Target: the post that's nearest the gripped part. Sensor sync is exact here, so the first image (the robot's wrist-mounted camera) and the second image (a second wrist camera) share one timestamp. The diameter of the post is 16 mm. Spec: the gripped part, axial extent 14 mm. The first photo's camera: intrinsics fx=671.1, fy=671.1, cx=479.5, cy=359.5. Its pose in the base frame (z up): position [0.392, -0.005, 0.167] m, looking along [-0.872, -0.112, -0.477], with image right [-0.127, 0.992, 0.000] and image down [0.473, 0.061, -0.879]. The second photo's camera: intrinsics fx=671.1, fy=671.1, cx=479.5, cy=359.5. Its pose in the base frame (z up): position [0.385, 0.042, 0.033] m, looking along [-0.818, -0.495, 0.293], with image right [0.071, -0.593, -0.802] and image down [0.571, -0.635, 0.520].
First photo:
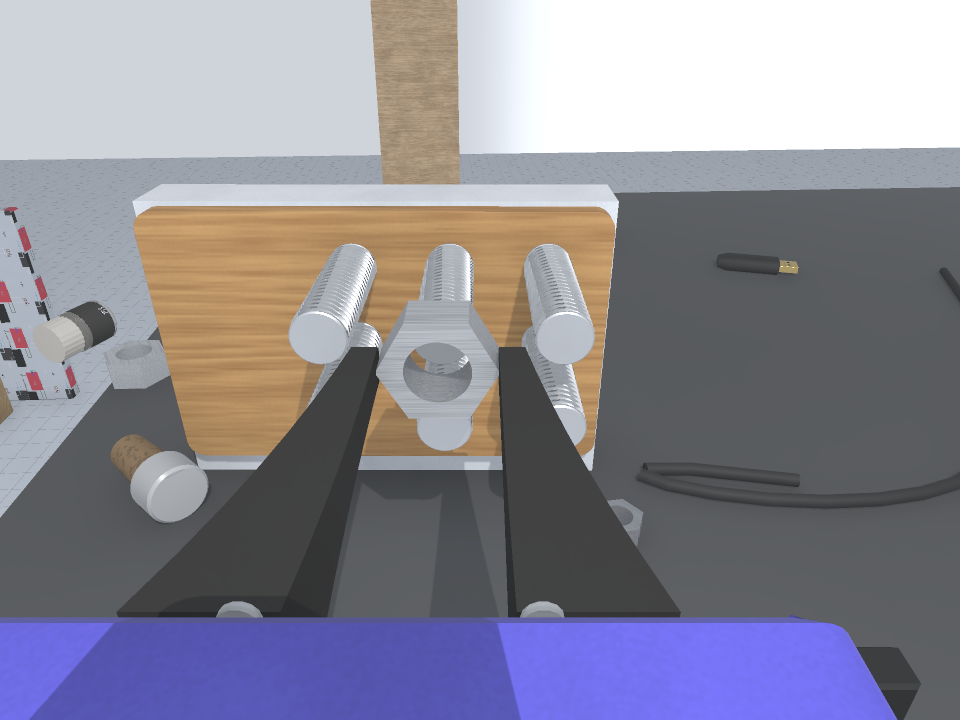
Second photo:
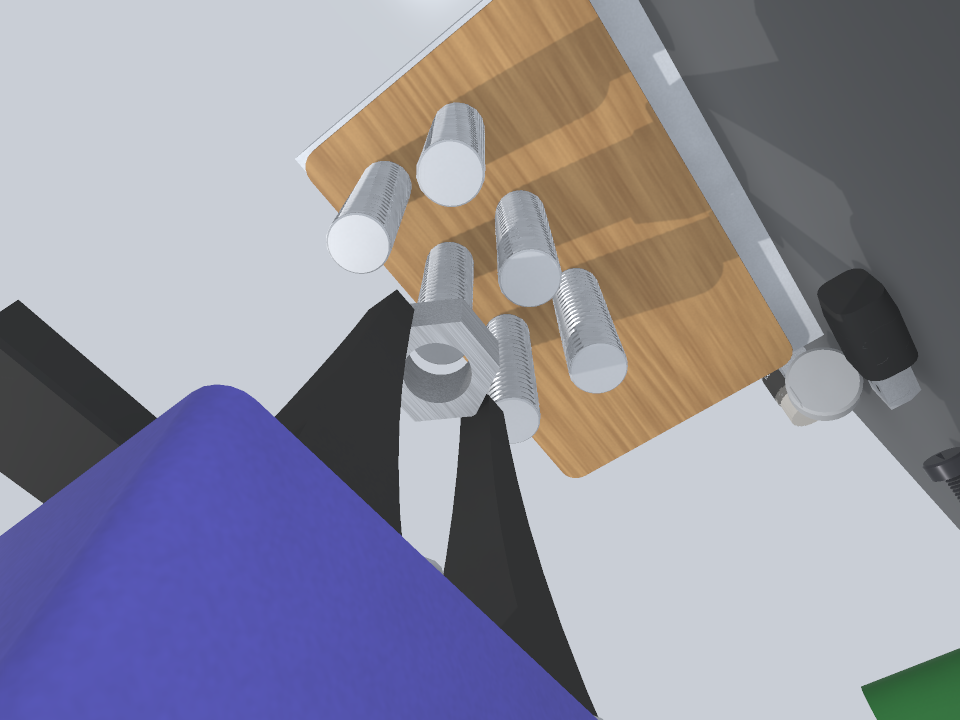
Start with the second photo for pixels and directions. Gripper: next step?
It's lined up and straight, so push it straight on.
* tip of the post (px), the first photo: [441, 339]
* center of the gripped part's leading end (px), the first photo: [440, 346]
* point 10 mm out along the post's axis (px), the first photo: [439, 357]
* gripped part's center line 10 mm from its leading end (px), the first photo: [438, 365]
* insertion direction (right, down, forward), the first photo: [0.00, -0.48, 0.88]
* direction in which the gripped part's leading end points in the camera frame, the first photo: [0.00, -0.48, 0.88]
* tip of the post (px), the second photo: [441, 339]
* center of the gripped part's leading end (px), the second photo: [440, 346]
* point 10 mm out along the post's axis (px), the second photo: [438, 358]
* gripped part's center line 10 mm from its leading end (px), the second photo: [438, 366]
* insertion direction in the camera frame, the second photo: [0.00, -0.49, 0.87]
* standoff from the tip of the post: 3.9 mm
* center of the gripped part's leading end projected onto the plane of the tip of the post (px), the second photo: [441, 339]
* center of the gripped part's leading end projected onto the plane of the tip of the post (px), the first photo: [441, 339]

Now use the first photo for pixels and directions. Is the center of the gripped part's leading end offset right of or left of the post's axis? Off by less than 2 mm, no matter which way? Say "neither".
neither
